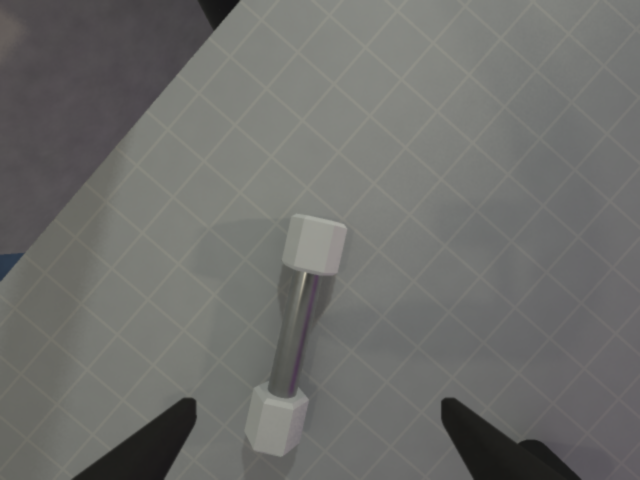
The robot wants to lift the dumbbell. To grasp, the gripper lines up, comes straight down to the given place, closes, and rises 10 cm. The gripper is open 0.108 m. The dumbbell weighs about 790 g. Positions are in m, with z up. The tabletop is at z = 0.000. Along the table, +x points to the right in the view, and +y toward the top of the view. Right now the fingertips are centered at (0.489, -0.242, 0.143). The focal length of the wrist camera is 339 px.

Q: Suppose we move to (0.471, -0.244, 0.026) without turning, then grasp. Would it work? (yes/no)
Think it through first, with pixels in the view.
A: Open fingertips: (227, 334) and (364, 334)
Their height above the table: 0.026 m
Way in: clear.
The fingers overlap it by 0.006 m from their tips.
They meet a corner or a slope.
That's too steep for friction to hold.
Answer: no

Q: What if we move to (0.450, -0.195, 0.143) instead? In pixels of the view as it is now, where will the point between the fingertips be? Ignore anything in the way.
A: (228, 303)

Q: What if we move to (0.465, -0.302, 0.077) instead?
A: (281, 447)

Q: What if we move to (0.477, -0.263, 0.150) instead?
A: (290, 466)

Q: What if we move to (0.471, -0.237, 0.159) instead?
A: (273, 419)

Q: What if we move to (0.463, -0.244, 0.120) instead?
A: (266, 390)

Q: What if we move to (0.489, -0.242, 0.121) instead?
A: (319, 386)

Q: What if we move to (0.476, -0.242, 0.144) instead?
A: (287, 410)

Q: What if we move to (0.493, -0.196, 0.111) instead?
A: (325, 292)
